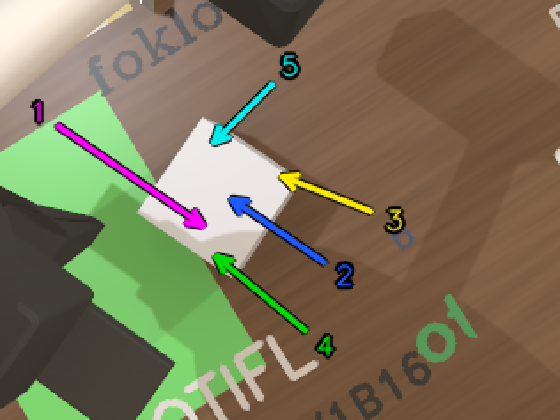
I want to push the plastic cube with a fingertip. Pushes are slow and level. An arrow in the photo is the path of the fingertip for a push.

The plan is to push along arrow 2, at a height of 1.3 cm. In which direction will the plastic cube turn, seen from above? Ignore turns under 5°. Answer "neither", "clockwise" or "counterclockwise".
neither
